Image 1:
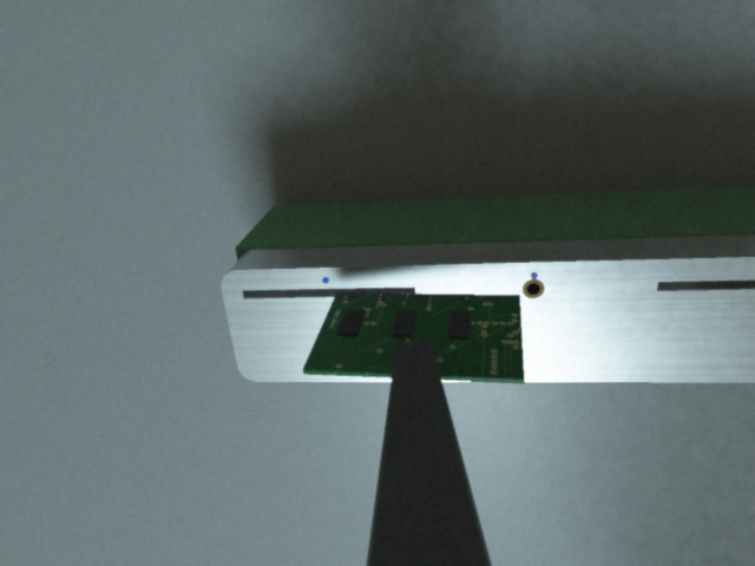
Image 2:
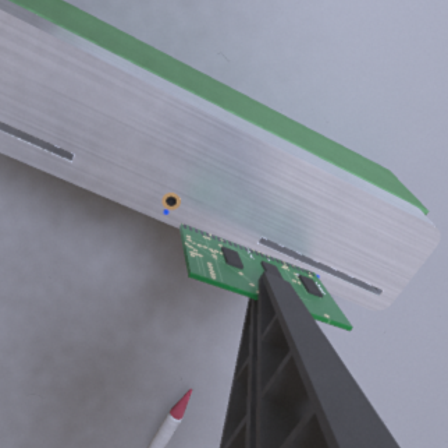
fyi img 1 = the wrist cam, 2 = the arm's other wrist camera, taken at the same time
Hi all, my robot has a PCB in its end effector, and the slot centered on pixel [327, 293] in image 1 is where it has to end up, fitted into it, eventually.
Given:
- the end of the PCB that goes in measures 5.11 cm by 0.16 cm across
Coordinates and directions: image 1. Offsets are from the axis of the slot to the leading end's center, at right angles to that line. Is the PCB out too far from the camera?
No
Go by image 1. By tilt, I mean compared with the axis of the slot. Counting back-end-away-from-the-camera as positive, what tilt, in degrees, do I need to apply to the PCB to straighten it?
-8 degrees
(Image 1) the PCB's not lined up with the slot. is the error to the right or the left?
to the right
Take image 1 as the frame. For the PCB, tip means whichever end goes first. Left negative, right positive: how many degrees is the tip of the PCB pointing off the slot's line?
3°
